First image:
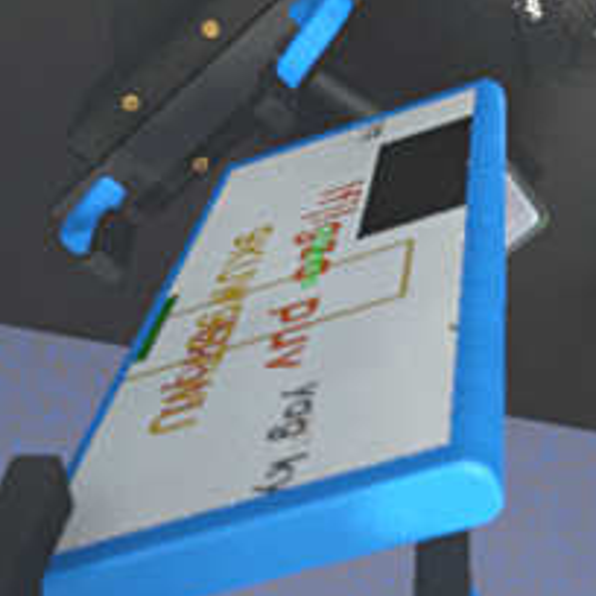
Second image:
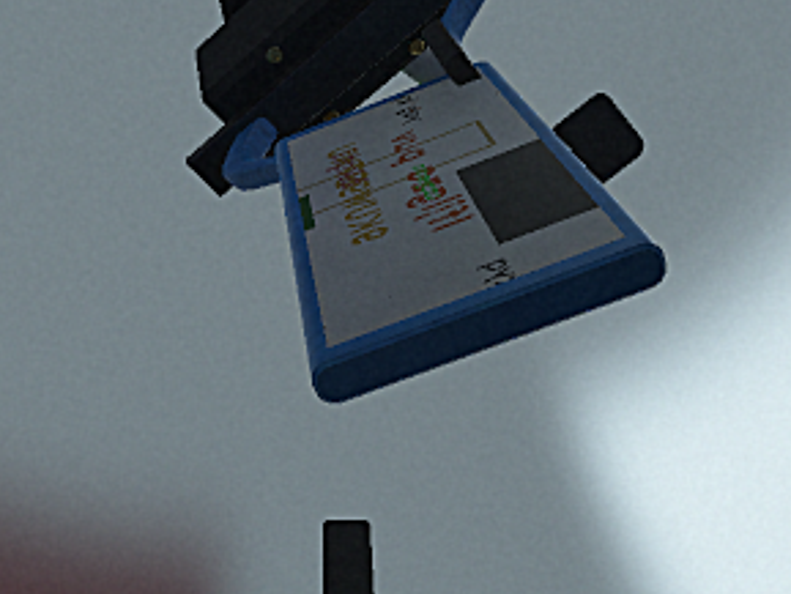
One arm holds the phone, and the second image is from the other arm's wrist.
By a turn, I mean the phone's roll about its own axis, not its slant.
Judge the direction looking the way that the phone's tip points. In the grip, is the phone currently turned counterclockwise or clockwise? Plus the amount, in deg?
Counterclockwise, 20°

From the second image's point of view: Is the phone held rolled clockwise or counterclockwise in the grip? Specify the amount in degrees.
Clockwise, 20°

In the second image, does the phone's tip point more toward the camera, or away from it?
Toward

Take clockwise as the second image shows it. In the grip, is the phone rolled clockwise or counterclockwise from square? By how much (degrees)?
Clockwise, 20°
